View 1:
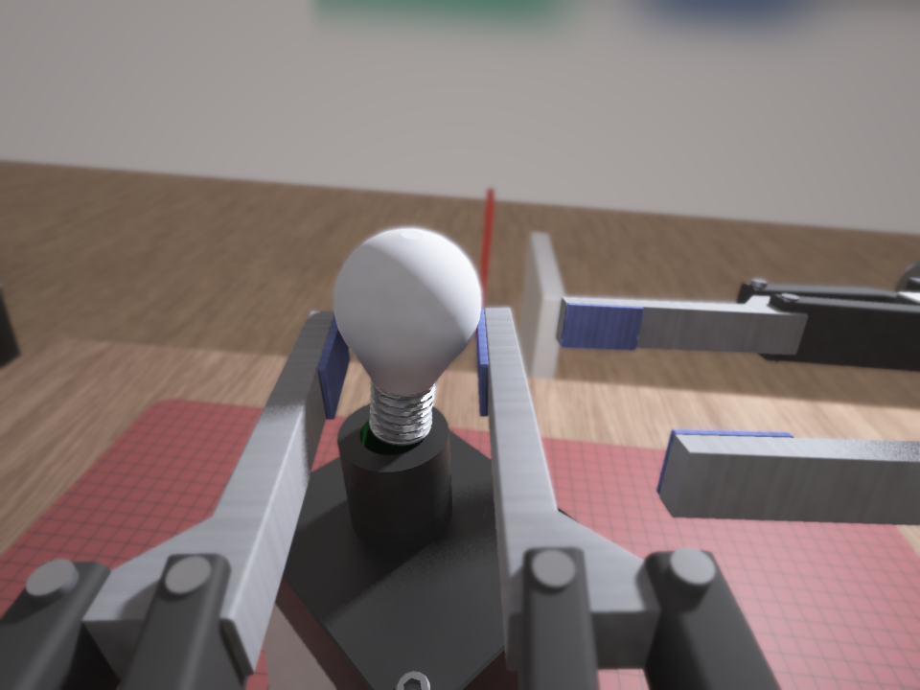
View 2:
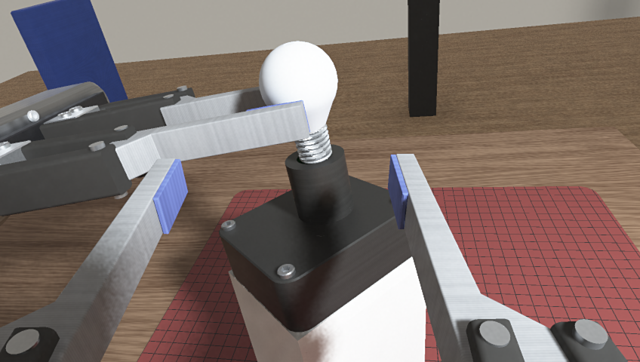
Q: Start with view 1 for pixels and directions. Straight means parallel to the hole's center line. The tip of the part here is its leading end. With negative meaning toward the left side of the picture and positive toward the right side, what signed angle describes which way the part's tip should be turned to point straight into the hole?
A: +7°

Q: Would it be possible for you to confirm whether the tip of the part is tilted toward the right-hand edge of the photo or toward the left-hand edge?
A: It is tilted toward the left-hand edge.

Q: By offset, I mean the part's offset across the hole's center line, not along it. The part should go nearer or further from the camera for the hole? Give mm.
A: Nearer, 0.7 mm.

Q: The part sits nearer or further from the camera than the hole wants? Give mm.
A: Further, 0.7 mm.

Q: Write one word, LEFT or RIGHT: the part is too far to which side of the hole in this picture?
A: RIGHT

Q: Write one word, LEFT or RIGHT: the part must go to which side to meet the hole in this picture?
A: LEFT
